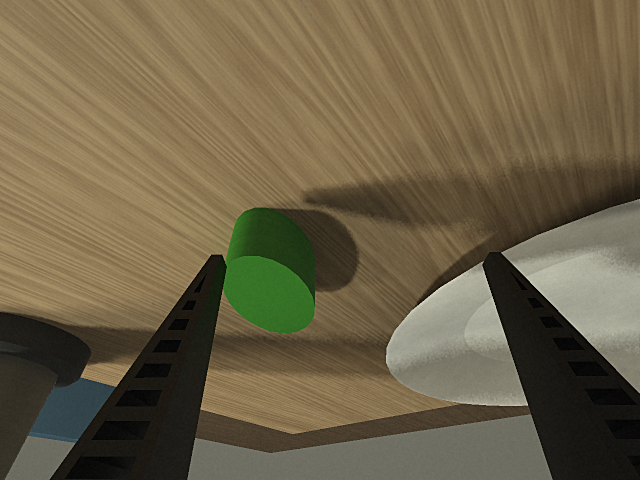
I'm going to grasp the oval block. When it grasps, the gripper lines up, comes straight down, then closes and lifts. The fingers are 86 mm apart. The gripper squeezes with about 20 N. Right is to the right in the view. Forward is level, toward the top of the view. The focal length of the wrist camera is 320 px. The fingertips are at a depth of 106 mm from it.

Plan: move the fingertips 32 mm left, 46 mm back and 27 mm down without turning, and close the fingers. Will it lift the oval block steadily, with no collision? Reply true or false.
true
